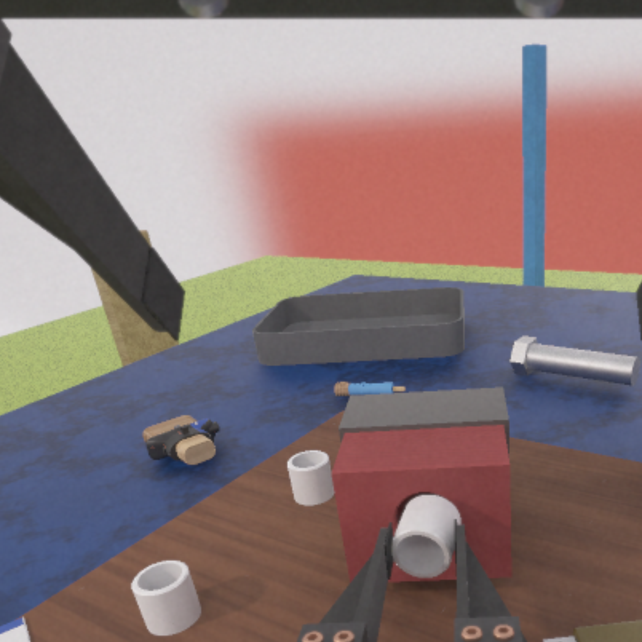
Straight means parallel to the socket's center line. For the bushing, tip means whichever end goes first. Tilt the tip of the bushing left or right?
Left
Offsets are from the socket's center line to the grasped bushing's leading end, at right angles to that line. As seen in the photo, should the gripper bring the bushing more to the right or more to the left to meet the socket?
It should bring it more to the left.
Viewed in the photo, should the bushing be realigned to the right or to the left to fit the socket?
Left
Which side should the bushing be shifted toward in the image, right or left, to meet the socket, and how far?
Left, 2.8 mm
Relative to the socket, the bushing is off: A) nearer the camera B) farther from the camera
A
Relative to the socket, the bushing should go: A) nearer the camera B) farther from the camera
B
